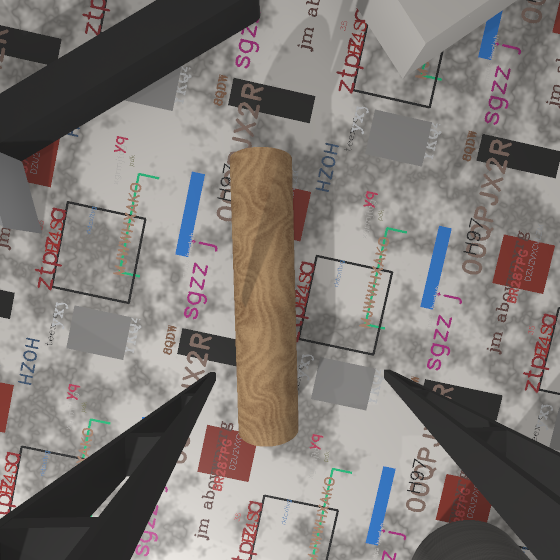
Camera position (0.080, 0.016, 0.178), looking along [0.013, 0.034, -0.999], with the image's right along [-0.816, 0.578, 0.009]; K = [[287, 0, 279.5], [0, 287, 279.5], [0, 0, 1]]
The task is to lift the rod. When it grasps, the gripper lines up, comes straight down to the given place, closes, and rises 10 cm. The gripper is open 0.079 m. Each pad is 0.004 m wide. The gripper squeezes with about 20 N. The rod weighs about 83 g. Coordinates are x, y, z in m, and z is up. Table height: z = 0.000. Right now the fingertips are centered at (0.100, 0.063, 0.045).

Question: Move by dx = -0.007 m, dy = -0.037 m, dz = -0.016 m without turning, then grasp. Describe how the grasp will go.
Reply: It slips out of the fingers as they lift.

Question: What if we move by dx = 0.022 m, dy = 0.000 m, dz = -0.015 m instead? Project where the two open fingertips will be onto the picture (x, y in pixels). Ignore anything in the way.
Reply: (187, 389) and (338, 387)

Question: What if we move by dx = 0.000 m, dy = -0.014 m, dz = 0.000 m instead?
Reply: (198, 351) and (366, 349)

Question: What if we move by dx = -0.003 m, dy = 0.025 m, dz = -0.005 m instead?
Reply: (253, 409) and (414, 407)

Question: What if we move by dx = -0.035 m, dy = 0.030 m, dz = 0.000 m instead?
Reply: (313, 384) and (480, 381)

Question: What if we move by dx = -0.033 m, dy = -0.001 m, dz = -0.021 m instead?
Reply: (272, 324) and (418, 322)

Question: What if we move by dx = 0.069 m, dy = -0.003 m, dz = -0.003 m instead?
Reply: (97, 451) and (261, 448)
